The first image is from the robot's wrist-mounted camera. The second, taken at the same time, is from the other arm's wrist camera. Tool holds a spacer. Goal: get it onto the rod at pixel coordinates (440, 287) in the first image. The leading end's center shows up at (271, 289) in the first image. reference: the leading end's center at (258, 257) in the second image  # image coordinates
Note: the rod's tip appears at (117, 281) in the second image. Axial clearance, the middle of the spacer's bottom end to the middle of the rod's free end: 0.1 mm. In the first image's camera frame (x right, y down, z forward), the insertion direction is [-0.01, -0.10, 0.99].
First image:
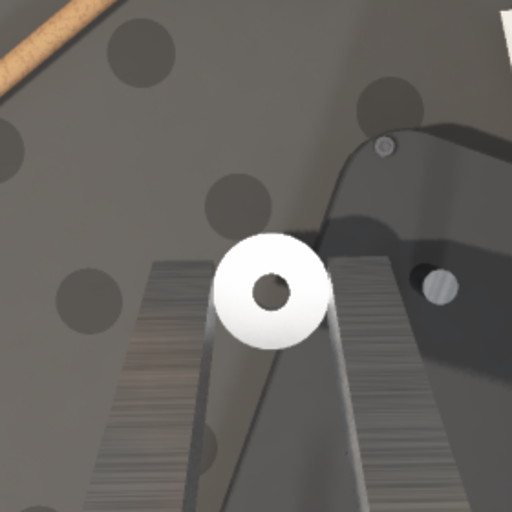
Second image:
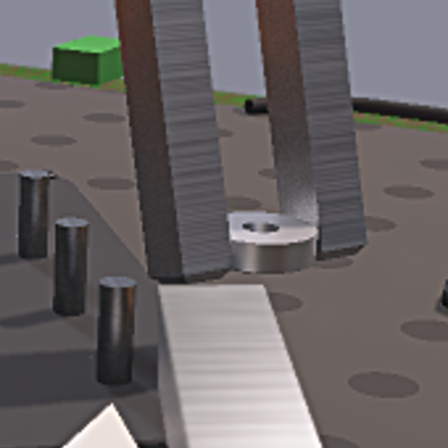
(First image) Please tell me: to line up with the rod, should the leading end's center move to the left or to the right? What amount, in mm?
29.8 mm right
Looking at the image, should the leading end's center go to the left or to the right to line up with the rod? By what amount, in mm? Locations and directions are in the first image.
29.8 mm right
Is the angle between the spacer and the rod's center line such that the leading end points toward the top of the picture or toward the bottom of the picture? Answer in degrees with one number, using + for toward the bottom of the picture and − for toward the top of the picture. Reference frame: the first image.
0
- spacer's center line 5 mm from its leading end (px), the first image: (271, 291)
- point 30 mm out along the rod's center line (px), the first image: (475, 306)
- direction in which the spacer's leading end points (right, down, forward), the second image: [-0.03, 0.94, 0.35]
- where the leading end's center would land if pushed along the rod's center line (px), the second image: (258, 258)
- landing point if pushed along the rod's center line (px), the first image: (271, 288)
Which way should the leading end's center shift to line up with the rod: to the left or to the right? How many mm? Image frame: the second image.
23.8 mm left
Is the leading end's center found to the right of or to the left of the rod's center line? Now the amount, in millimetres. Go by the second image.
23.8 mm right
